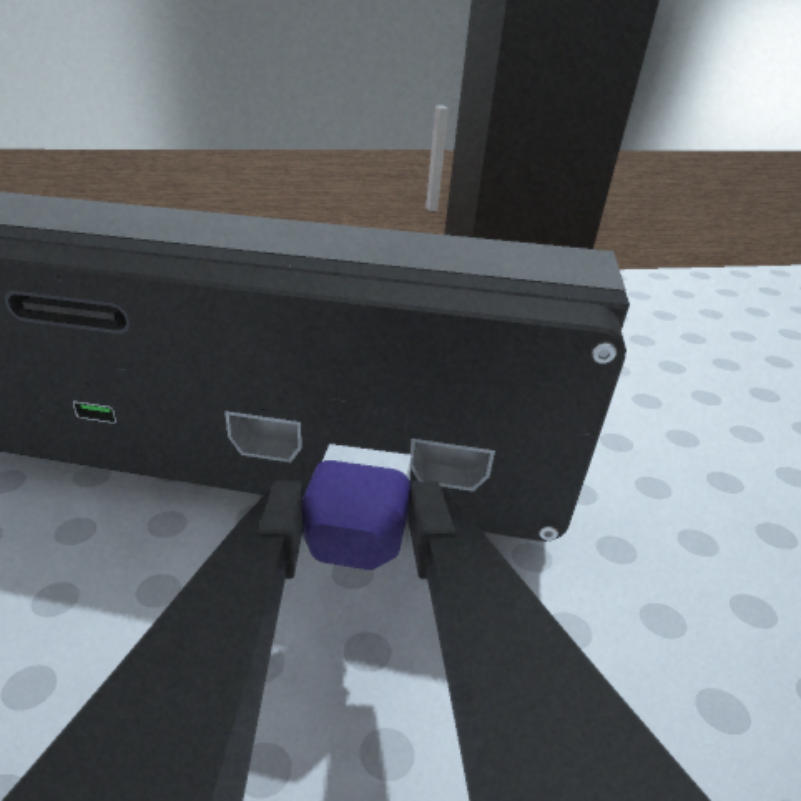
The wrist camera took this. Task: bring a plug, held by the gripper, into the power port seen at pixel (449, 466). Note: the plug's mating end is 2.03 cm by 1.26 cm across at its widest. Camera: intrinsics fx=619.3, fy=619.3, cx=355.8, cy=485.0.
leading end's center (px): [369, 468]
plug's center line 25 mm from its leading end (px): [347, 538]
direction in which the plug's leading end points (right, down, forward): [0.21, -0.64, 0.74]
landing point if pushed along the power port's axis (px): [384, 425]
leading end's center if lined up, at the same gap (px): [441, 512]
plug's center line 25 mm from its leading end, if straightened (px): [347, 535]
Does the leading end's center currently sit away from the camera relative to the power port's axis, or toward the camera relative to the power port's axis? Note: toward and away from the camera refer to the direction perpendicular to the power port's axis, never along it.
toward
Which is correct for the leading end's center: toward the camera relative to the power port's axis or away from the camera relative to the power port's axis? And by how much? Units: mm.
toward, 8.3 mm
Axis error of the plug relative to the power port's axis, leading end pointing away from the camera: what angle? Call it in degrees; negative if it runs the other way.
-2.1
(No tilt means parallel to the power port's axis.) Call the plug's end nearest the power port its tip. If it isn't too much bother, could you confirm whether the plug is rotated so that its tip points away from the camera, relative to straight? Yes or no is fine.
No
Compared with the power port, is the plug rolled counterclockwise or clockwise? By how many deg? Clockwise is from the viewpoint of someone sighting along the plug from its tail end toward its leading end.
counterclockwise, 1.1°
